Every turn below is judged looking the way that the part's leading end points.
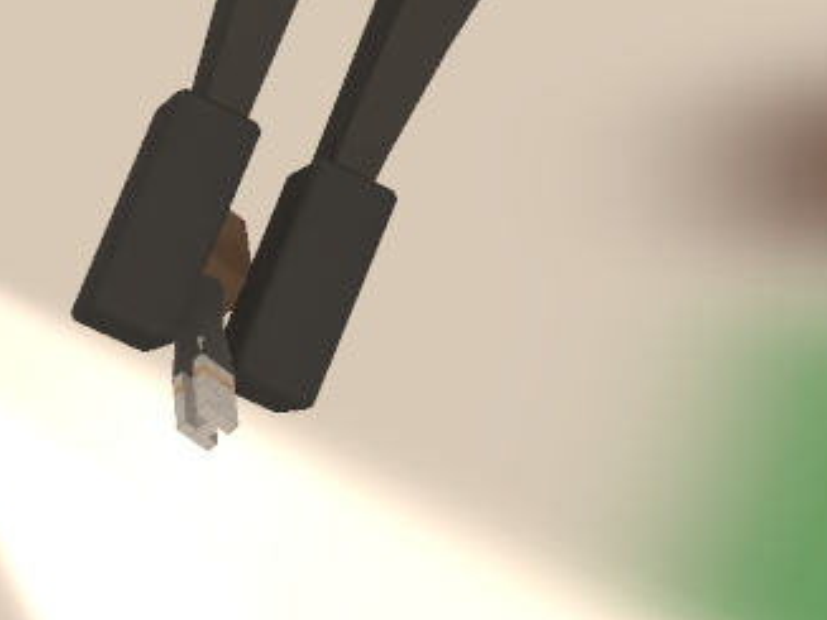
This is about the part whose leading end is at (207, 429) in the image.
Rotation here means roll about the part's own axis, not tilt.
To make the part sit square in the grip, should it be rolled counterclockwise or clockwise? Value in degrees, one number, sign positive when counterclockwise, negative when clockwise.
-15

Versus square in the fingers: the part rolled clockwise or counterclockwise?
counterclockwise
